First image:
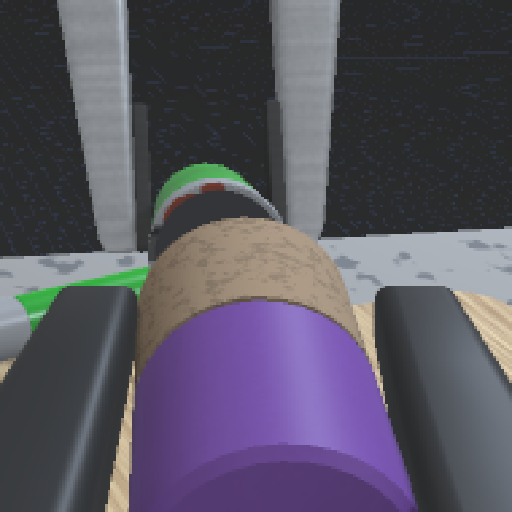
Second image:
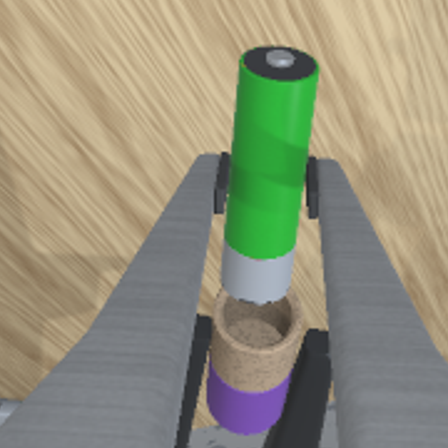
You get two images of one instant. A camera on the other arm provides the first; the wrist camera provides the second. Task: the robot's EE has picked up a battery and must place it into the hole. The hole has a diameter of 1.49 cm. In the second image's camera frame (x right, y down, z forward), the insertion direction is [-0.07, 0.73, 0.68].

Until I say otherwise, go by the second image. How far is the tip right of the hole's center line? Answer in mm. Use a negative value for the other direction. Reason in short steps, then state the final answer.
Tip at (255,280), hole at (258,311)
Gap along the axis ≈ 12.6 mm
Pushed straight in, it lands at (250,313)
Its miss has a component of 7.1 px left
Scale that way ≈ 4.72 px/mm
Offset = 7.1 / 4.72 = 1.5 mm
Answer: -1.5

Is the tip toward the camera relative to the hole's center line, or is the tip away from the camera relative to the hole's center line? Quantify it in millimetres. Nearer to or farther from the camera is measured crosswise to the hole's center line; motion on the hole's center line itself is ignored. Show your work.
The second image: tip at (255,280), hole at (258,311)
The first image: tip at (219,254), hole at (243,315)
Let g be the gap along the axis, d the offset away from the second image's camera, and s the offset to the right in the second image
s ≈ -1.5 mm
In the second image it looks 5.7 mm out along the axis: 0.51 g + 0.86 d + 0.01 s = 5.7
In the first image it looks 6.3 mm out along the axis: 0.43 g - 0.9 d - 0.04 s = 6.3
Solving: g = 12.7 mm, d = -0.9 mm
Answer: 0.9 mm toward

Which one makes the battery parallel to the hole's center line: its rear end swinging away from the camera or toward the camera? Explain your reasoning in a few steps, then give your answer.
If it were straight, the battery would be seen about 33° from end-on
It's seen about 49° from end-on
Its rear end leans 49 - 33 = 16° away from the camera, so its tip points toward the camera
Answer: Toward
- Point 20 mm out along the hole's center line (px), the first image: (231,234)
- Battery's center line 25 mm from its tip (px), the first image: (211,231)
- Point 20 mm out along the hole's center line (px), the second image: (266,257)
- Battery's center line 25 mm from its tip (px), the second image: (266,178)
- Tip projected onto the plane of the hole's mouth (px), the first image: (225,307)

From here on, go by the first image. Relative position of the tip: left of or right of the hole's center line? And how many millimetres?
1.5 mm left

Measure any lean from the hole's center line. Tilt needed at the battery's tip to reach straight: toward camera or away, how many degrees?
Away, 16°

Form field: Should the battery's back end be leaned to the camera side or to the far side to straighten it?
The back end should be leaned 16° to the camera side.
